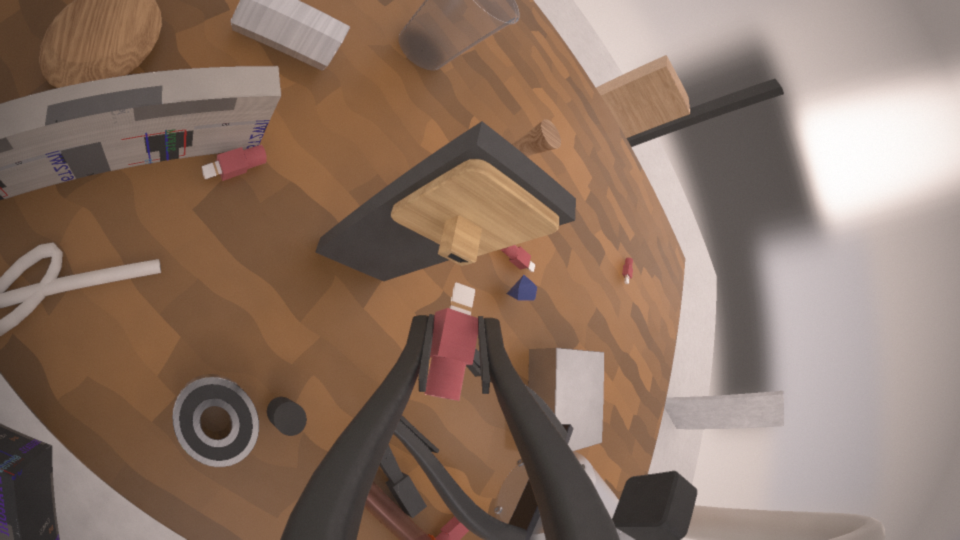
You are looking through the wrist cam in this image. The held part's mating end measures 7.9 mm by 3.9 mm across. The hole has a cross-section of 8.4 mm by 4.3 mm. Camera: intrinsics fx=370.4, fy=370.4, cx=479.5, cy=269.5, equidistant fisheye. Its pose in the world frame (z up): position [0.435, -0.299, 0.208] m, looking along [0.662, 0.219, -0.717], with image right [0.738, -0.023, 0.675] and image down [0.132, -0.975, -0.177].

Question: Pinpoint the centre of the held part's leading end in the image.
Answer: (463, 287)

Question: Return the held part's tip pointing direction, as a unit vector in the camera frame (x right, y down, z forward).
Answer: [0.17, -0.91, 0.37]

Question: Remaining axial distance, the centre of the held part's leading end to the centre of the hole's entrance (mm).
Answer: 10.3 mm

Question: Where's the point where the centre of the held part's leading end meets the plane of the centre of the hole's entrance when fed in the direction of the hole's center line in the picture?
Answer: (468, 260)

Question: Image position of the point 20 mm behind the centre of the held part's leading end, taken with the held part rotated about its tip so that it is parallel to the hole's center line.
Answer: (453, 343)

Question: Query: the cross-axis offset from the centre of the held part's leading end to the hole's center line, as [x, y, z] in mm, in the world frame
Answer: [-2.8, 0.7, -3.0]

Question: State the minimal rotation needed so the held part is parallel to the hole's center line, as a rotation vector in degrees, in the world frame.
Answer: [-1, 0, 0]

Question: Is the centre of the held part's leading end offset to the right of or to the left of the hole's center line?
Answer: Right

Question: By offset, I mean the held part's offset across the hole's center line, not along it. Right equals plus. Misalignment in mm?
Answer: 4.1 mm

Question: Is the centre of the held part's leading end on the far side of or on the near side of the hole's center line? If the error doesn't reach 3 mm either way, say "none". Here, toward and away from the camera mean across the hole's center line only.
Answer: none

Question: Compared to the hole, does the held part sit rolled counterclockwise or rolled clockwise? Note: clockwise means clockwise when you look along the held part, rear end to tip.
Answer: Counterclockwise

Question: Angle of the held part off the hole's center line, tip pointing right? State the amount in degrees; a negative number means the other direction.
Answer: 0.7

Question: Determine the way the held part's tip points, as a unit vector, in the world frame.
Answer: [0.25, 0.97, 0.01]

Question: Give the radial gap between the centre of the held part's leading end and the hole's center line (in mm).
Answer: 4.2
